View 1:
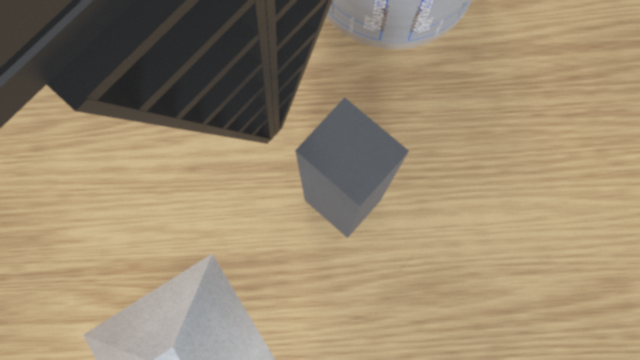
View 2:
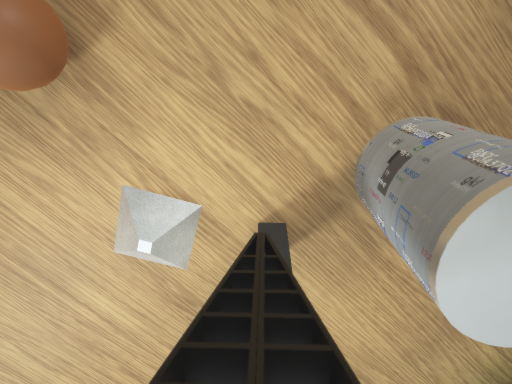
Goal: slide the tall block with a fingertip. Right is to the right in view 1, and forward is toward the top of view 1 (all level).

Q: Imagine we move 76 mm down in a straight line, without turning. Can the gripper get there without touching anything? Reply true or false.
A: false
